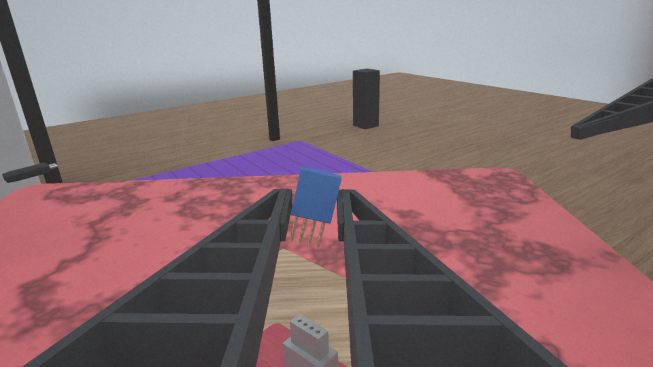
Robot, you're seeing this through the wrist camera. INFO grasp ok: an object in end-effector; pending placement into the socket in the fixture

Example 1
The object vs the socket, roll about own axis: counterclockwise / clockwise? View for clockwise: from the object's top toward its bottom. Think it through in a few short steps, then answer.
Across its bottom, its midline runs from (289,240) to (319,246)
Matched to the socket, that would run from (293,237) to (315,249)
So it's rolled about 41° counterclockwise
So: Counterclockwise
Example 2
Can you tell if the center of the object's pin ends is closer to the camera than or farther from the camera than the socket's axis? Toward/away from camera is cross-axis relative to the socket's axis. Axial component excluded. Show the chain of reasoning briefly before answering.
Bottom at (304,243), socket at (308,325)
Gap along the axis ≈ 30.0 mm
Pushed straight in, it lands at (309,327)
Its miss has a component of 1.6 px closer to the camera
Scale that way ≈ 2.31 px/mm
Offset = 1.6 / 2.31 = 0.7 mm
So: Closer
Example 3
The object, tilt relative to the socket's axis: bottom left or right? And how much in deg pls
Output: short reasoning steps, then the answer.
Bottom at (304,243)
20 mm back along its center line: (320,174)
If it were straight, that would be at (300,177)
The difference has a component of 20.6 px right
At about 3.8 px/mm, that's 20.6 / 3.8 = 5.4 mm
Its top leans asin(5.4 / 20) = 16° that way, so its bottom points left
So: Left, 16°
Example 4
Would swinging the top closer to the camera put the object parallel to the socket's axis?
Yes
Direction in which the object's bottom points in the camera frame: [-0.23, 0.95, 0.21]
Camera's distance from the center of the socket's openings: 13.6 cm
